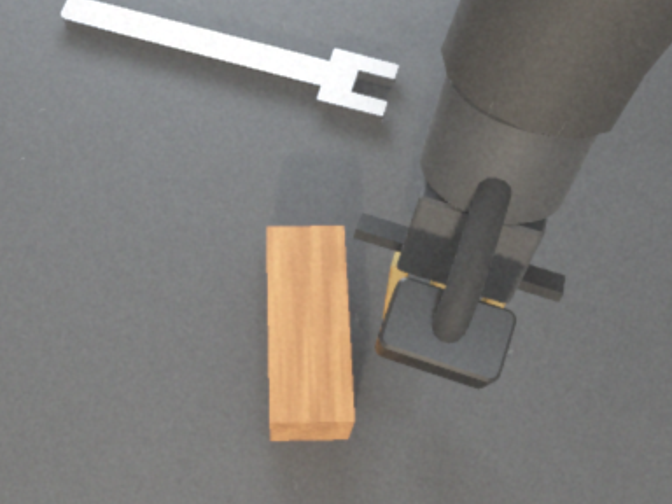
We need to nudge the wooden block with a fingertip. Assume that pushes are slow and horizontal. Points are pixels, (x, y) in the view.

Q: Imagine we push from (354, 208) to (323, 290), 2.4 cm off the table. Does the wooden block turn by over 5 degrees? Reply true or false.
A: false
